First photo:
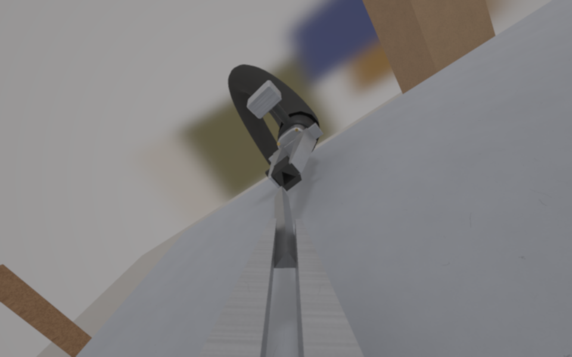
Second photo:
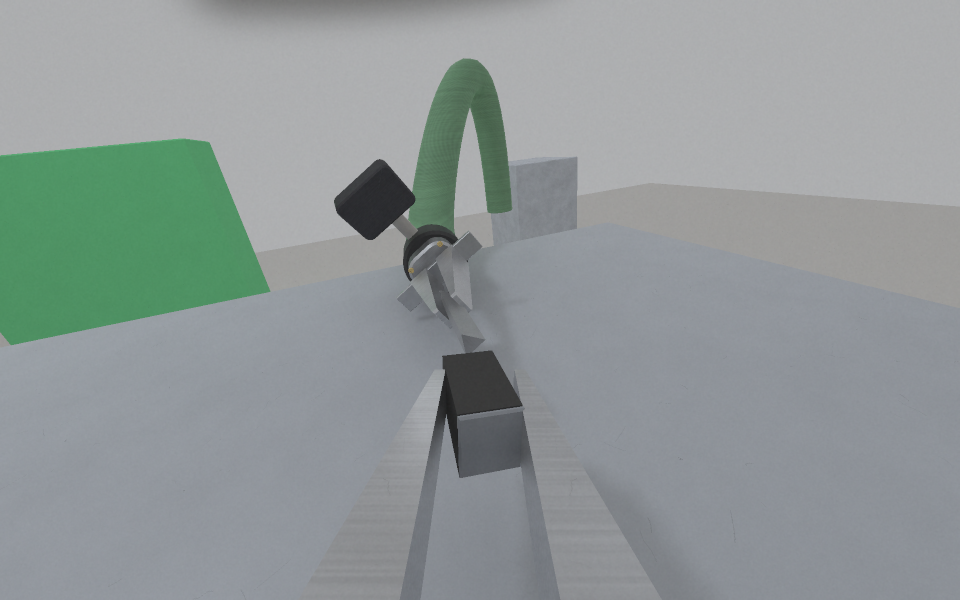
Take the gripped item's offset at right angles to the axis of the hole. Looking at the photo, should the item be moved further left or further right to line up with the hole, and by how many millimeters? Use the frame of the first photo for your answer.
Further right, 5.9 mm
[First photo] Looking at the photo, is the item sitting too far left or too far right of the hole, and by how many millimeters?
Too far left, 5.9 mm
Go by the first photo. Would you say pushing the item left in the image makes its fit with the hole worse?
Yes
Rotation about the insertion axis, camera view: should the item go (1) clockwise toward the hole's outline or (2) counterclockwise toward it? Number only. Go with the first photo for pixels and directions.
2
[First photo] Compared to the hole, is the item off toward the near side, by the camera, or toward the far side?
Toward the far side, 4.1 mm.
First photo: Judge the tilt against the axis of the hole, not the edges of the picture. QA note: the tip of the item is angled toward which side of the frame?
Left
